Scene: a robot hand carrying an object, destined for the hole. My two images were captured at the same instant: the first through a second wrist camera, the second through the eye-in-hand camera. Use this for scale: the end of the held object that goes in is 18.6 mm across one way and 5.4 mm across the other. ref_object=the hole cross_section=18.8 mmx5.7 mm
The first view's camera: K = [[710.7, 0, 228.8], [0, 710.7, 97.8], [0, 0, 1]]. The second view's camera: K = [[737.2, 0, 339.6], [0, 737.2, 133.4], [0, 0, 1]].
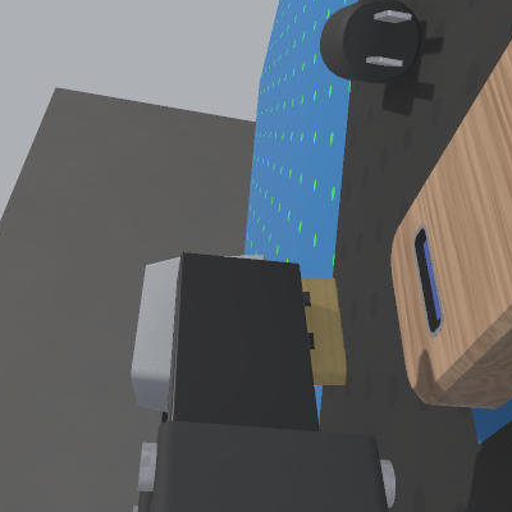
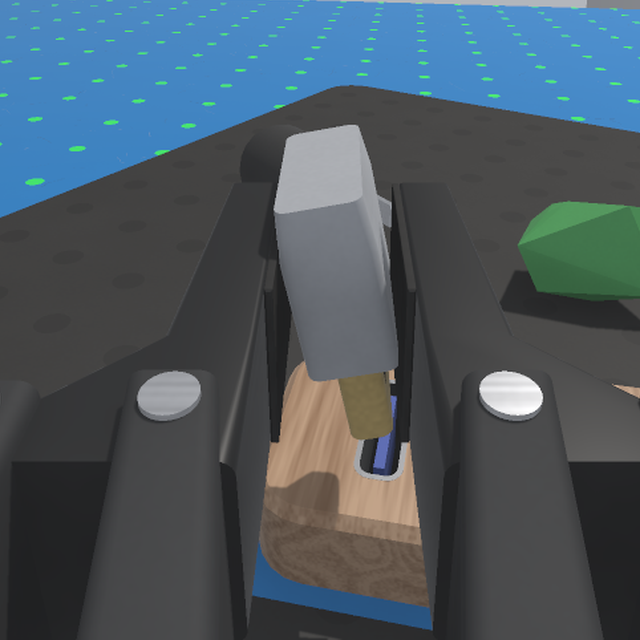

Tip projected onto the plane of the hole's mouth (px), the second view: [368, 477]
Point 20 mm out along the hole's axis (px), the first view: [317, 269]
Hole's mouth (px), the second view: [385, 425]
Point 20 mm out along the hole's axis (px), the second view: [388, 320]
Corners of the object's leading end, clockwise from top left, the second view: [349, 346], [386, 340], [394, 436], [350, 443]
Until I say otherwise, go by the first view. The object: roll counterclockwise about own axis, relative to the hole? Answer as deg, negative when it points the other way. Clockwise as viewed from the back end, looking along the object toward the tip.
11.1
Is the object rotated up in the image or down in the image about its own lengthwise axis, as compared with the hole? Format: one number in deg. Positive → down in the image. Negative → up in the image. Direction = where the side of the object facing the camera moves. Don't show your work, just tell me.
-11.1
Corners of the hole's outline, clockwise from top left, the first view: [424, 224], [442, 322], [430, 336], [413, 240]
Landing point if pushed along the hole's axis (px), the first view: [435, 336]
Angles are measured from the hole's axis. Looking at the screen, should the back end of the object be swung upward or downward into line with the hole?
upward
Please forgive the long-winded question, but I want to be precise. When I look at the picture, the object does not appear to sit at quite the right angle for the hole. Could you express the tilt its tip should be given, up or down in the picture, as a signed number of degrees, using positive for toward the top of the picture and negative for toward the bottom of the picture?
-5.3°
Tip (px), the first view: [340, 328]
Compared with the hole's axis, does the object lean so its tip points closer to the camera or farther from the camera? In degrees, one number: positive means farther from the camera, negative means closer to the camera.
-9.5
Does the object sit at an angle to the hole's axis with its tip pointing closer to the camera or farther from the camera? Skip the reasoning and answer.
Closer
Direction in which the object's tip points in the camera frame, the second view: [0.19, 0.91, 0.36]
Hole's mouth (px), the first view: [427, 278]
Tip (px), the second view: [370, 387]
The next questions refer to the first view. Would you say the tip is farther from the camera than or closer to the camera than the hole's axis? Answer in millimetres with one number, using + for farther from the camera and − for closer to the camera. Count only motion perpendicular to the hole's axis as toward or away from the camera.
-4
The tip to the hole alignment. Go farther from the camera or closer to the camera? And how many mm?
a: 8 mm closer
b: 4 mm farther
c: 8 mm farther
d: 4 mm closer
b
